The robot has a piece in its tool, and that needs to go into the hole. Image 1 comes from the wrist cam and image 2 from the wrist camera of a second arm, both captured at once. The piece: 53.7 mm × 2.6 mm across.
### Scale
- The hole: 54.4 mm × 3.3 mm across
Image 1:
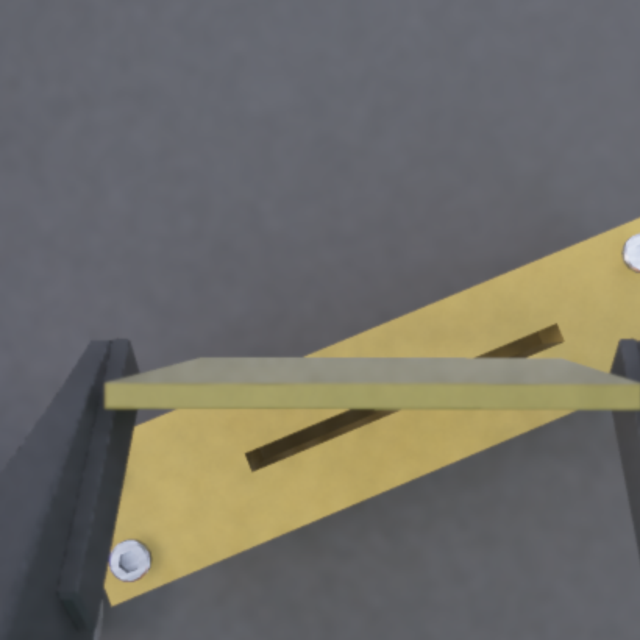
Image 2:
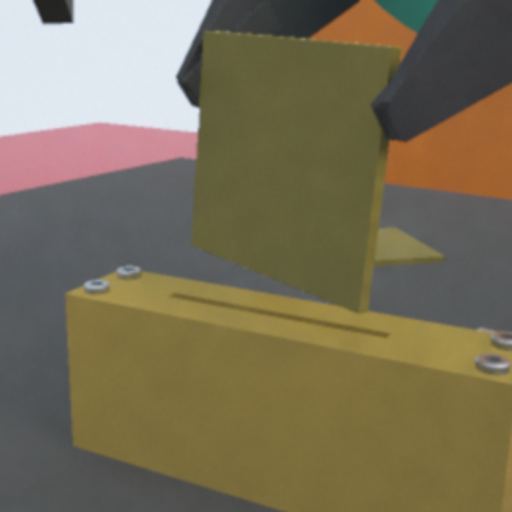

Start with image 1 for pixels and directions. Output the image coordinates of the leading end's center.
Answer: (380, 366)

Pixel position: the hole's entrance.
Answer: (405, 397)

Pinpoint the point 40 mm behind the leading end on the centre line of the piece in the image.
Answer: (374, 388)

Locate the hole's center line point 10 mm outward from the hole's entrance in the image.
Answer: (408, 399)

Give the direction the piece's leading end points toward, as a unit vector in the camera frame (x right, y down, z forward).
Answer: [0.02, 0.03, 1.00]

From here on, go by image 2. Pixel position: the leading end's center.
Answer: (269, 275)

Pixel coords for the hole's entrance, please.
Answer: (272, 313)

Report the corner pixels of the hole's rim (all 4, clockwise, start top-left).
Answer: (167, 296), (174, 292), (391, 333), (386, 338)

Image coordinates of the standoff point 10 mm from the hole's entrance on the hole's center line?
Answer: (273, 271)

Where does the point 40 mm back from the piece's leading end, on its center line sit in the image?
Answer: (286, 86)

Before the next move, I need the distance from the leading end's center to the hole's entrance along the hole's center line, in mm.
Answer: 11 mm

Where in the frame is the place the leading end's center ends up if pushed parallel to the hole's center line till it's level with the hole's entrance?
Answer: (268, 323)

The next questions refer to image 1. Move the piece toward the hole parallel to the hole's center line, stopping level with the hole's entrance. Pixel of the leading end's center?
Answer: (378, 365)

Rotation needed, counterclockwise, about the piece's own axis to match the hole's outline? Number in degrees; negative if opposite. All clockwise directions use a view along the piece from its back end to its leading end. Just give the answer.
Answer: 22

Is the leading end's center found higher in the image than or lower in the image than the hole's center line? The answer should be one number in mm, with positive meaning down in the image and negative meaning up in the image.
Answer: -5

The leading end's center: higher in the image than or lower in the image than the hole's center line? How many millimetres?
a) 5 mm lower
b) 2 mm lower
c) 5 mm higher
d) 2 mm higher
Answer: c

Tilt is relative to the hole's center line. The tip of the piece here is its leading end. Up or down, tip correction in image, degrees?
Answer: Down 3°

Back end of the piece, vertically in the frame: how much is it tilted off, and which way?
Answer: 3°, down

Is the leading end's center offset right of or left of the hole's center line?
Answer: Left

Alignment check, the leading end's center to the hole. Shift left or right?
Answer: Right

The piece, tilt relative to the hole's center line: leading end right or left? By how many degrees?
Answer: Right, 2°

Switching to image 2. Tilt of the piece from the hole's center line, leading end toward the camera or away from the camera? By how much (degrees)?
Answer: Toward, 1°
